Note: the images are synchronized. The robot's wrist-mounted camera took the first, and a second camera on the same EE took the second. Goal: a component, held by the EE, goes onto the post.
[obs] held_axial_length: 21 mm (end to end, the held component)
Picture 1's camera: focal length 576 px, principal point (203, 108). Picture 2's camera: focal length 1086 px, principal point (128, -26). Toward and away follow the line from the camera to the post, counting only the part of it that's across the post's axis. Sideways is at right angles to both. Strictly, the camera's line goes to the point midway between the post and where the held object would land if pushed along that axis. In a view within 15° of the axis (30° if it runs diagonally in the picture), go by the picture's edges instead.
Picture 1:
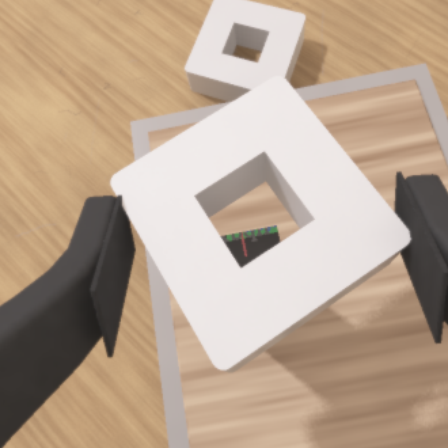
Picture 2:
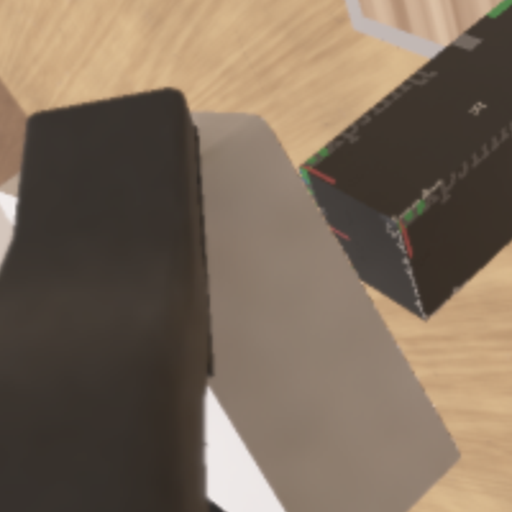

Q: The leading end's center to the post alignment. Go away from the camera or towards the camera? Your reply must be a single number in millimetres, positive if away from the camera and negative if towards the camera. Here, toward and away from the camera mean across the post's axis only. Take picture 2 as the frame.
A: -1.5

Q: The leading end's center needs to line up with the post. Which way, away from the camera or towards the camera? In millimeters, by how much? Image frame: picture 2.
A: Towards, 1.5 mm

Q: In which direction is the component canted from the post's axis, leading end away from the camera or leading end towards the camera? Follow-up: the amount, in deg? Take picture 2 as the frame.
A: 0°

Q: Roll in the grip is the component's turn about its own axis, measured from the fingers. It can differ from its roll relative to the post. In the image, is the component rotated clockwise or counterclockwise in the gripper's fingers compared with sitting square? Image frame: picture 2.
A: counterclockwise

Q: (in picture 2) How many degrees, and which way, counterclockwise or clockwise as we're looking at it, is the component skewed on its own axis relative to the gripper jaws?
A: 30 degrees counterclockwise

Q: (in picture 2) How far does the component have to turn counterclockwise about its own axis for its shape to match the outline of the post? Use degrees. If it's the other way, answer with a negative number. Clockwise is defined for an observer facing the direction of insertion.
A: -22

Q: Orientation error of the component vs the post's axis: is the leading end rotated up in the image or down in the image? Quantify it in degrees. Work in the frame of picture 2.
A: 0°

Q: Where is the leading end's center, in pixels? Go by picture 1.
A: (256, 231)

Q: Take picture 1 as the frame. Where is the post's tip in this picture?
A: (250, 265)

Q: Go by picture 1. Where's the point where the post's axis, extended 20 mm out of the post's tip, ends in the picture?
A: (247, 248)

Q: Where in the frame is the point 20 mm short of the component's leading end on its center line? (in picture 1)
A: (253, 208)

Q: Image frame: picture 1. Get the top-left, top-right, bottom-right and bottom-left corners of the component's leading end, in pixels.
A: (128, 205), (279, 110), (396, 259), (227, 377)

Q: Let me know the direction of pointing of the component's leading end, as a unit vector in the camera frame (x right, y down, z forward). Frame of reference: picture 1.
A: [0.11, 0.44, 0.89]

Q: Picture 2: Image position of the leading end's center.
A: (264, 261)

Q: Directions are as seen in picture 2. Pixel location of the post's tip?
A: (360, 243)

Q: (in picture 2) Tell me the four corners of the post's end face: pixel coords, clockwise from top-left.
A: (297, 167), (396, 222), (426, 322), (329, 260)

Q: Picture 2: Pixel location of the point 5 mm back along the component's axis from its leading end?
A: (235, 284)

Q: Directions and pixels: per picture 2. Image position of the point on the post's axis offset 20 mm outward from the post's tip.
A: (248, 341)

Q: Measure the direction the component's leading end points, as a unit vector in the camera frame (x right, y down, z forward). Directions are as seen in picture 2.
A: [0.78, -0.51, 0.37]

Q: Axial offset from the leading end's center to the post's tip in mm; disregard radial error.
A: 11.3 mm

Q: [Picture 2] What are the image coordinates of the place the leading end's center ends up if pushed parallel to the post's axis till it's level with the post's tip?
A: (325, 209)

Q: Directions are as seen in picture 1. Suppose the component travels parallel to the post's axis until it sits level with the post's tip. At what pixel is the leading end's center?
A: (257, 241)

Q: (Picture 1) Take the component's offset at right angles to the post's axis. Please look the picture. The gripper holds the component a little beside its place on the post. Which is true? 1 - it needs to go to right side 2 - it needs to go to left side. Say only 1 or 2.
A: 2
